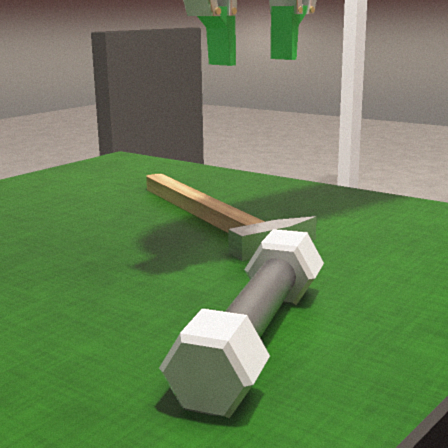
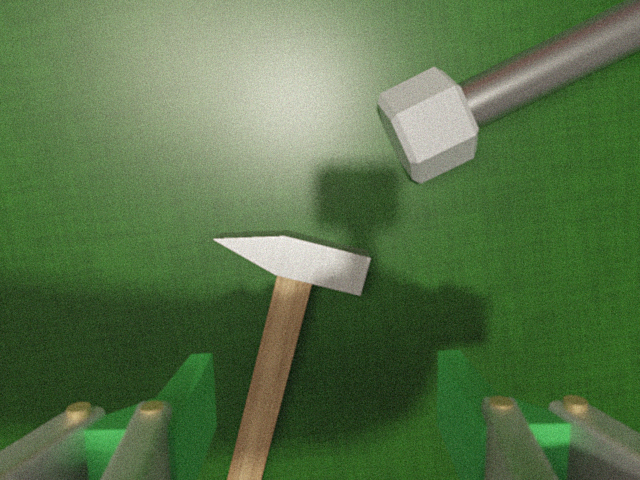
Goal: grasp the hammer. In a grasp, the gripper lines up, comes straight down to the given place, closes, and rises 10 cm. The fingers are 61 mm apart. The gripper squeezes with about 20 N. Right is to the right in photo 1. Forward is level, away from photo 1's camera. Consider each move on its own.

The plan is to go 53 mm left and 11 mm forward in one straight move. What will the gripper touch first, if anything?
Nothing

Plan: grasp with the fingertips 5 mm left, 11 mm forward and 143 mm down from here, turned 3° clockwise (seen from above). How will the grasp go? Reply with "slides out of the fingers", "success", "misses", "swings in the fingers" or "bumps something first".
success

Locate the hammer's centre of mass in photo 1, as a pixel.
(256, 231)
